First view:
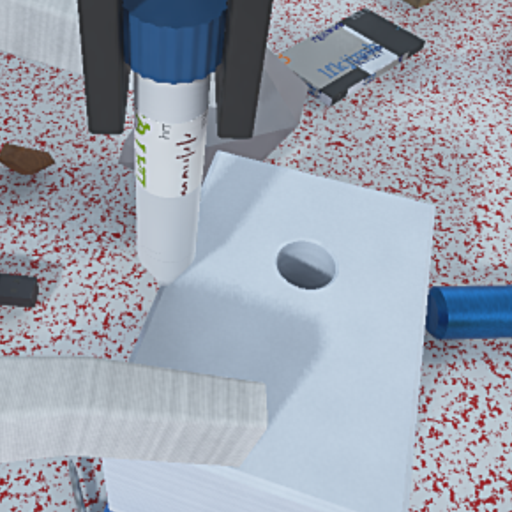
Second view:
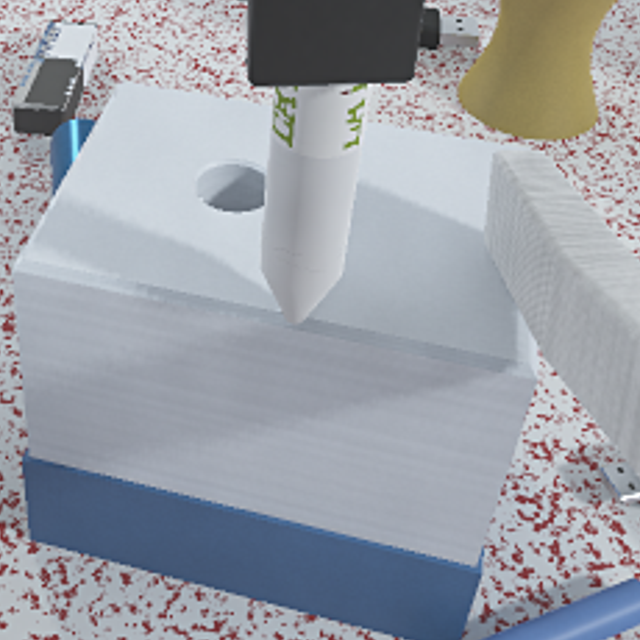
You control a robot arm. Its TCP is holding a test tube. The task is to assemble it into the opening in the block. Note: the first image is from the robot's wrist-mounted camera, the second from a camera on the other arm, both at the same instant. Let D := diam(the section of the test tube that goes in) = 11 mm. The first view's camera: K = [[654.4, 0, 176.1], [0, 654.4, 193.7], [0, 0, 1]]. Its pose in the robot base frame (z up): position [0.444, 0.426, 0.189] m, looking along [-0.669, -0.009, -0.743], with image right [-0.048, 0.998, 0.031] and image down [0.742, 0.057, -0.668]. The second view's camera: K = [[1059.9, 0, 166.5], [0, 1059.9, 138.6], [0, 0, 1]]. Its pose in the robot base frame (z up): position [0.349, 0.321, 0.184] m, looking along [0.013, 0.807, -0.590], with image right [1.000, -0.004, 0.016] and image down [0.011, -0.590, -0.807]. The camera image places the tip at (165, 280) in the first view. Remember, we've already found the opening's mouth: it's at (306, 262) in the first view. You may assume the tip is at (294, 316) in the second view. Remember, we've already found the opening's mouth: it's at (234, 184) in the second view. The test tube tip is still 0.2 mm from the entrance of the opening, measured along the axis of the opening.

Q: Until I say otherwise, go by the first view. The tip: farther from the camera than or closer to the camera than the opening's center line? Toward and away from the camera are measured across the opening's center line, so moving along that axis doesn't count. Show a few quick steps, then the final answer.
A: The first view: tip at (165, 280), opening at (306, 262)
The second view: tip at (294, 316), opening at (234, 184)
Let g be the gap along the axis, d the offset away from the first view's camera, and s the offset to the right in the first view
s ≈ -27.5 mm
In the first view it looks -11.8 mm out along the axis: 0.62 g + 0.78 d + 0.13 s = -11.8
In the second view it looks 9.4 mm across the axis (right is positive): -1.0 d + 0.05 s = 9.4
Solving: g = 0.3 mm, d = -10.8 mm
=> closer
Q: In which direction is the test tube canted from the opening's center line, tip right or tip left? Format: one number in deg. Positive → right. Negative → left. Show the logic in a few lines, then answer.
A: Tip at (165, 280)
50 mm back along its center line: (171, 82)
If it were straight, that would be at (171, 82)
The difference has a component of 0.0 px right
At about 6.89 px/mm, that's 0.0 / 6.89 = 0.0 mm
Its top leans asin(0.0 / 50) = 0° that way
=> 0
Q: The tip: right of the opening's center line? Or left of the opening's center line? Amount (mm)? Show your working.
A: Tip at (165, 280), opening at (306, 262)
Gap along the axis ≈ 0.2 mm
Pushed straight in, it lands at (165, 281)
Its miss has a component of 135.7 px left
Scale that way ≈ 4.94 px/mm
Offset = 135.7 / 4.94 = 27.5 mm
=> left, 27.5 mm
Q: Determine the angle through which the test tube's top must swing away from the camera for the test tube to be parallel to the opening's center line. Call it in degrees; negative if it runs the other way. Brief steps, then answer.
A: If it were straight, the test tube would be seen about 34° from end-on
It's seen about 34° from end-on
Its top leans 34 - 34 = 0°
=> 0
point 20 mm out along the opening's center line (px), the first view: (325, 198)
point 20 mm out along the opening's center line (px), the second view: (241, 78)
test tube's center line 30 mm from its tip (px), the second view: (316, 139)
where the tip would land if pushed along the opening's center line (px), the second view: (294, 317)
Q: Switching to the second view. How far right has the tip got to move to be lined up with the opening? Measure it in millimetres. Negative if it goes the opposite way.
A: -10.5
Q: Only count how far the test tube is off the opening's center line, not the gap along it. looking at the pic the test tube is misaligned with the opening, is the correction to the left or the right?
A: to the left
